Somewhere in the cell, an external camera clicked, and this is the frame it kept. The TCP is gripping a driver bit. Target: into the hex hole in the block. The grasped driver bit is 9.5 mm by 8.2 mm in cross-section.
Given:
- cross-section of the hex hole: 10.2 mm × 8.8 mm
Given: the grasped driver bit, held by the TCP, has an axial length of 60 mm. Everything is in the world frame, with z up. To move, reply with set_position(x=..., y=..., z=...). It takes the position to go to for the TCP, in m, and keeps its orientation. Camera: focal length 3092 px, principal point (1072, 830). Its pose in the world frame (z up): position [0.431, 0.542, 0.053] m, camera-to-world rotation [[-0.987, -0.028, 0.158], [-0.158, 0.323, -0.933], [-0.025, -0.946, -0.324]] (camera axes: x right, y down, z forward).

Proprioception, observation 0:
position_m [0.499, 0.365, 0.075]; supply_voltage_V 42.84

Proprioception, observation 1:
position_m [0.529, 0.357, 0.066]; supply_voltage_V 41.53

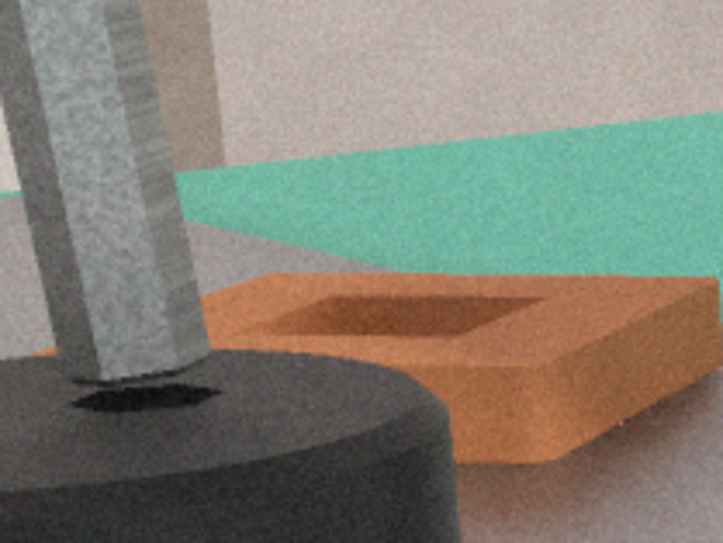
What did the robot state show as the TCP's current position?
[0.529, 0.357, 0.066]

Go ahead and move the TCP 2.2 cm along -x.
set_position(x=0.507, y=0.357, z=0.066)

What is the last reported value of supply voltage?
41.53 V
